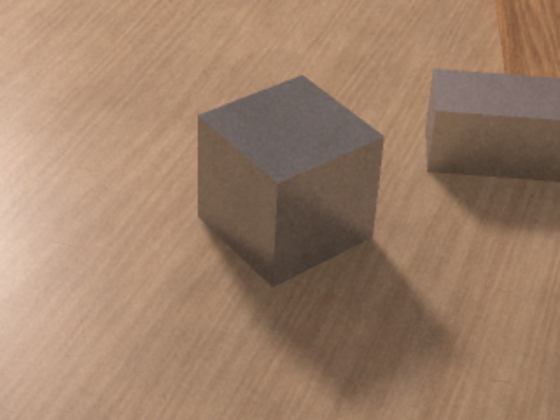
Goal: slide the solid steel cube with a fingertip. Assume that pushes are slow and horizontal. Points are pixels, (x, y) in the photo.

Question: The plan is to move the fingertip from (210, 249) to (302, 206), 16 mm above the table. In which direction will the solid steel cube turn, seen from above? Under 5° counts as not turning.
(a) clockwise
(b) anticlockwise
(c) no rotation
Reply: b
